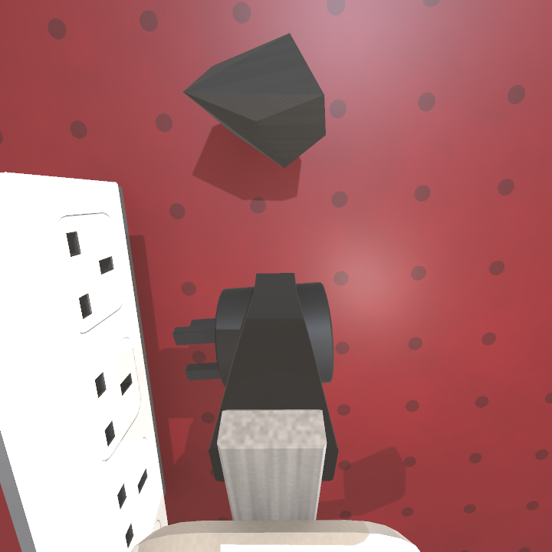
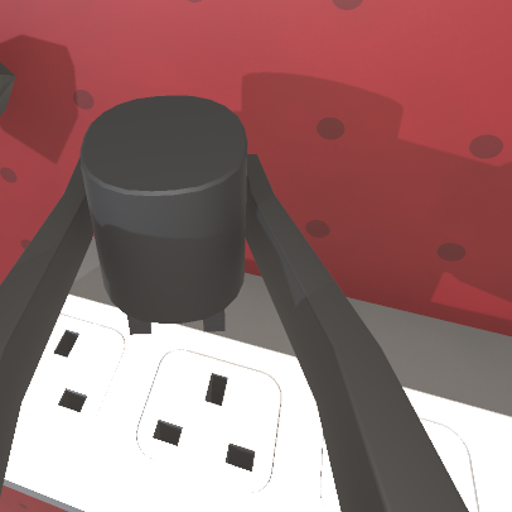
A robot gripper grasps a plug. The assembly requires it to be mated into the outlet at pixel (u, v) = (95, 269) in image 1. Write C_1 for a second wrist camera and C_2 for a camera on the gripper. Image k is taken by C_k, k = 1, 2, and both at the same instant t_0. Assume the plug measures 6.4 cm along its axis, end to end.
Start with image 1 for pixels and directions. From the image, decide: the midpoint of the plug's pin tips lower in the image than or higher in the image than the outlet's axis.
Lower

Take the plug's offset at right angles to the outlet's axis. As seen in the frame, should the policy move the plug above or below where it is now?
Above

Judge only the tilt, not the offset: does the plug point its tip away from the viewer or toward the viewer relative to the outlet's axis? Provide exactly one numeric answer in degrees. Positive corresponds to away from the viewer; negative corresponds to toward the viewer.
1

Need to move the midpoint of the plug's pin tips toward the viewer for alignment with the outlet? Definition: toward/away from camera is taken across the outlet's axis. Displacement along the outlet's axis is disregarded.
Yes

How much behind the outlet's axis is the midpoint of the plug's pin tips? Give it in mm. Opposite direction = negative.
28.8

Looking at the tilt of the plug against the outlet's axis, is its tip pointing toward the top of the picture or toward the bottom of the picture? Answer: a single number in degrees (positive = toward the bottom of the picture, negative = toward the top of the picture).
3

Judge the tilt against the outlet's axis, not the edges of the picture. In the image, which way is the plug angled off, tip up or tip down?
Tip down

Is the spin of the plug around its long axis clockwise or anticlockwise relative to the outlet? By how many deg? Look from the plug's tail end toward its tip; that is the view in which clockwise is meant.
18° anticlockwise

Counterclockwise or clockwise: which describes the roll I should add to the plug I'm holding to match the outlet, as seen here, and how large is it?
Clockwise, 18°.
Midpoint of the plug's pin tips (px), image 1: (186, 339)
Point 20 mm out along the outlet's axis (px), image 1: (149, 268)
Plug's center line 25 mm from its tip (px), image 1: (240, 336)
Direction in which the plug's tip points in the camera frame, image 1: [-1.00, 0.07, 0.03]
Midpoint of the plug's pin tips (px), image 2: (176, 301)
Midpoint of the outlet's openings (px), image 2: (56, 362)
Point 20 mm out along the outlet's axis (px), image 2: (48, 326)
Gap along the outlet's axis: 25.4 mm
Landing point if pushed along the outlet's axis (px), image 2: (177, 348)
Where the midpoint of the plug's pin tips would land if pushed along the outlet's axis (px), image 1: (131, 340)
